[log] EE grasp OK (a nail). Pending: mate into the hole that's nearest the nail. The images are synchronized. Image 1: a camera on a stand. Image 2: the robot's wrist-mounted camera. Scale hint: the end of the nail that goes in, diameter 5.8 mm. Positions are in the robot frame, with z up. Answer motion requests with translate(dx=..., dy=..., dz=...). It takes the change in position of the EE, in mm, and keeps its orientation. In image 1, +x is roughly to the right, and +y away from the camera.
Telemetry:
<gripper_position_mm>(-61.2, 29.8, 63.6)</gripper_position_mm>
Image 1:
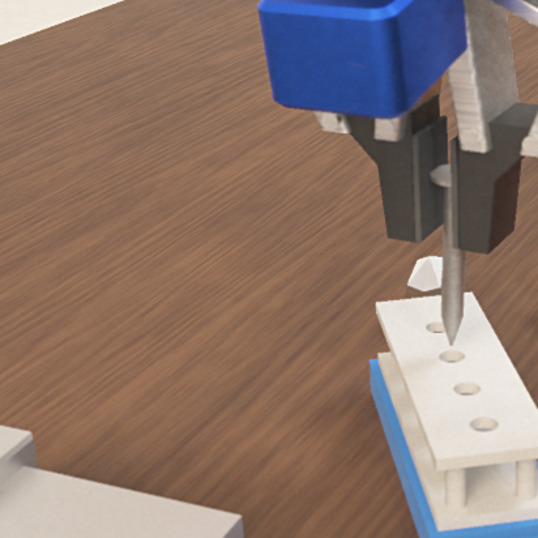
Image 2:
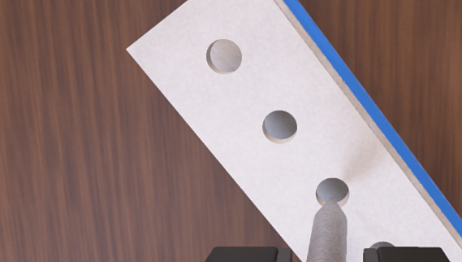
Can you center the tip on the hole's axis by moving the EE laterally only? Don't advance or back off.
translate(dx=0.2, dy=0.3, dz=0.0)
